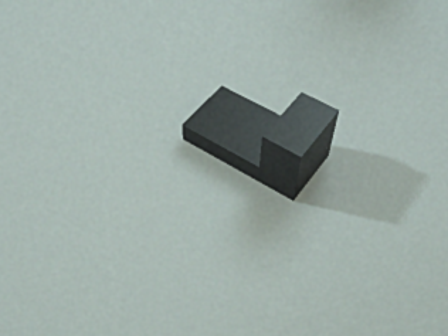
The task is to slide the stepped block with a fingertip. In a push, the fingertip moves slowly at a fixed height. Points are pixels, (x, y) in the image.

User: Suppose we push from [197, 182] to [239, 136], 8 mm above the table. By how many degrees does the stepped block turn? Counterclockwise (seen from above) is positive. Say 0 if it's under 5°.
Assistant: -31
